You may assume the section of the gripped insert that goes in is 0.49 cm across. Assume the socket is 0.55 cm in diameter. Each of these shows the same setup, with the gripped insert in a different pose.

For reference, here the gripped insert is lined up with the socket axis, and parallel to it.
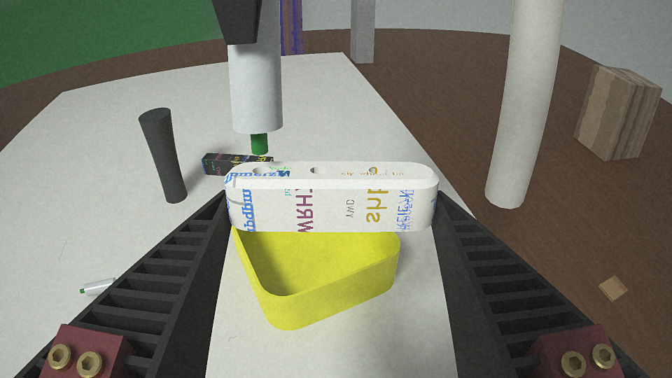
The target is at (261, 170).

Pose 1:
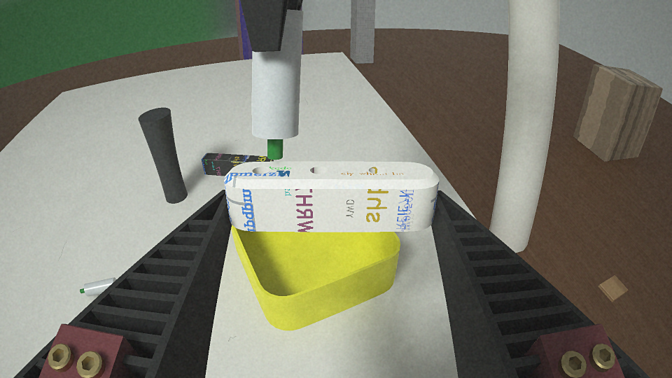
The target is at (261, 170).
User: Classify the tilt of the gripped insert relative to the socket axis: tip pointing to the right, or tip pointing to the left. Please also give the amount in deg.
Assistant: left, 3.4°
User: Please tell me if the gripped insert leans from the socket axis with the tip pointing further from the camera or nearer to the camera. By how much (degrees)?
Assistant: nearer, 1.9°
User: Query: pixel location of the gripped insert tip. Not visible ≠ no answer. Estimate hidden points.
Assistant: (275, 157)
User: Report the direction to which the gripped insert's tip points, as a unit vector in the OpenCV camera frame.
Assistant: [-0.06, 0.91, 0.40]
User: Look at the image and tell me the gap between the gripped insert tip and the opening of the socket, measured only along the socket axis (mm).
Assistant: 1.4 mm

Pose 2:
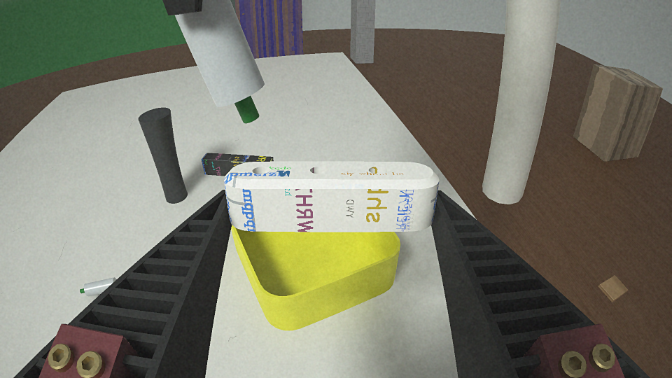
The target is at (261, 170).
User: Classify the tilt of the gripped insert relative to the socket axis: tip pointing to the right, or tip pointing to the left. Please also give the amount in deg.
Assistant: right, 19.5°
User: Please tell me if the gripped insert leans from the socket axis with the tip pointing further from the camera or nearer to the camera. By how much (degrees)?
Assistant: further, 3.8°
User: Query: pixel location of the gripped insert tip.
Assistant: (251, 119)
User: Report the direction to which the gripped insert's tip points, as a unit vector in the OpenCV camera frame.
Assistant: [0.30, 0.79, 0.54]
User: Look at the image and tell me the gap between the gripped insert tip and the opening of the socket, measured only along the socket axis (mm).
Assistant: 16.5 mm
